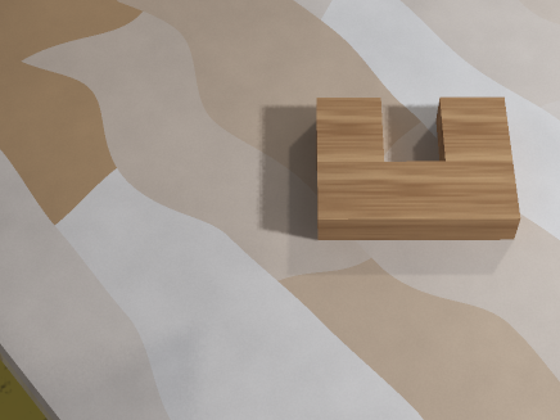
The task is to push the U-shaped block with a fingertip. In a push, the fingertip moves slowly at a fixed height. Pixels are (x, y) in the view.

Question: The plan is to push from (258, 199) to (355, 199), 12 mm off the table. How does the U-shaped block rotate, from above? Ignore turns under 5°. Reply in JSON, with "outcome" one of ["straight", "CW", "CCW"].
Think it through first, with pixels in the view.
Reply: In the view, it goes mostly right.
The center of mass is at (413, 172).
The push's line passes below the center of mass.
Pushing right, below the center of mass, turns it counterclockwise.
Answer: {"outcome": "CCW"}
